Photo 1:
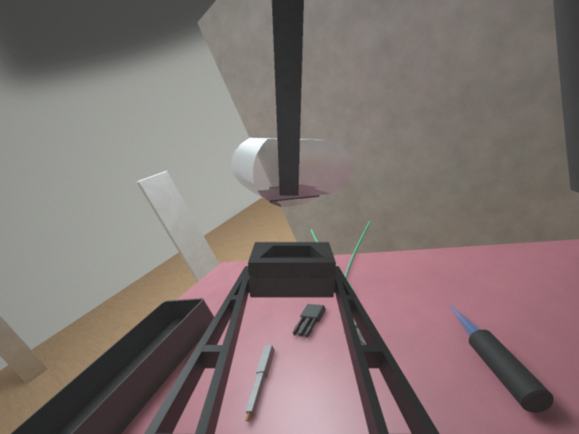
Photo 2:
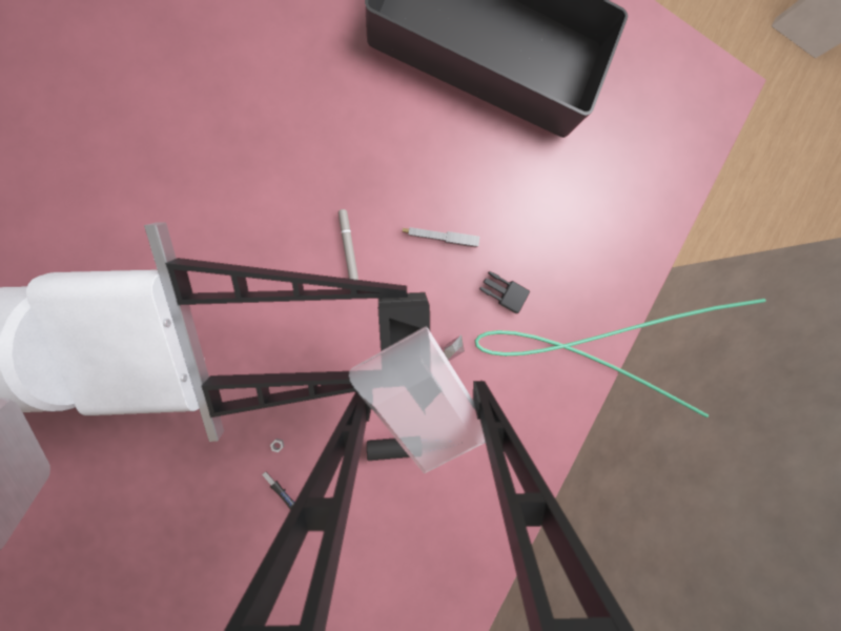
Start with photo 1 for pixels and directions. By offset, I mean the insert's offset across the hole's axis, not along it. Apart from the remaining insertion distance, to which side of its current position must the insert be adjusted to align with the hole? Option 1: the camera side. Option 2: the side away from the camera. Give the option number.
1
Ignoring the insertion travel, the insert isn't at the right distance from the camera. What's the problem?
It's too far from the camera.
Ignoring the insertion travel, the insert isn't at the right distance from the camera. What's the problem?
It's too far from the camera.
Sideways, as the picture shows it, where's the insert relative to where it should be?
Too far left
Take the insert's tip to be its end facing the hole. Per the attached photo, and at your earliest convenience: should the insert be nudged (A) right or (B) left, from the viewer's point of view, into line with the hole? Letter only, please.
A
